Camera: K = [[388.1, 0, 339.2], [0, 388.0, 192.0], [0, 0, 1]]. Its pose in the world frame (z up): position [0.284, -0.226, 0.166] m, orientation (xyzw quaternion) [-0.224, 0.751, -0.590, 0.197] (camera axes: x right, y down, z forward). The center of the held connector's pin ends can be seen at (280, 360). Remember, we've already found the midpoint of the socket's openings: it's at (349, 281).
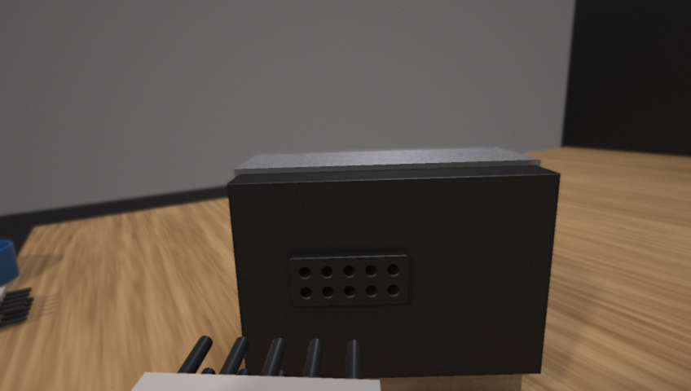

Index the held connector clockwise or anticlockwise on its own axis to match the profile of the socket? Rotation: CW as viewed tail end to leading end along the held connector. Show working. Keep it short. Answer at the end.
Across its leading end, its midline runs from (200, 357) to (360, 362)
Matched to the socket, that would run from (200, 359) to (360, 360)
So it's rolled about 2° clockwise
=> Anticlockwise
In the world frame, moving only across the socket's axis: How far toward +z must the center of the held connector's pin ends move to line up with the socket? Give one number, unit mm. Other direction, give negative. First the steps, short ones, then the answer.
Move to the right ≈ 17.1 mm, along [-0.82, -0.56, -0.11]
Move further from the camera ≈ 8.0 mm, along [0.09, 0.06, -0.99]
z: 17.1 × -0.11 + 8.0 × -0.99 = -9.8 mm
=> -9.8
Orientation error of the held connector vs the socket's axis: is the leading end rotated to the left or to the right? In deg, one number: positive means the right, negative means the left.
3
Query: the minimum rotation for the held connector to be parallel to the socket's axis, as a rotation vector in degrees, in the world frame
[1, 0, 3]
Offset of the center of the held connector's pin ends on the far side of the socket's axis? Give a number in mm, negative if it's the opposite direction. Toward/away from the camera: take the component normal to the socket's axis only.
-8.0
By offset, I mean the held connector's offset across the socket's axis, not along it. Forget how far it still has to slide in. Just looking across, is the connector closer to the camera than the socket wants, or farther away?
closer
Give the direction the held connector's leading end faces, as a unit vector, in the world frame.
[0.53, -0.85, 0.02]
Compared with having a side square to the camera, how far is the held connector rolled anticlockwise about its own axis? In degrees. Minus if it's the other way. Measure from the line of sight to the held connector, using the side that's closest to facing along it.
16
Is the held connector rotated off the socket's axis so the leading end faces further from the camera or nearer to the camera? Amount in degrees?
Nearer, 1°
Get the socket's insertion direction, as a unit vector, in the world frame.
[0.57, -0.82, 0.00]
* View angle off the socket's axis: 26°
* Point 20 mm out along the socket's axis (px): (350, 310)
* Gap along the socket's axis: 56.6 mm
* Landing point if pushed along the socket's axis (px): (303, 257)
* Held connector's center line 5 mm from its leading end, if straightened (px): (276, 376)
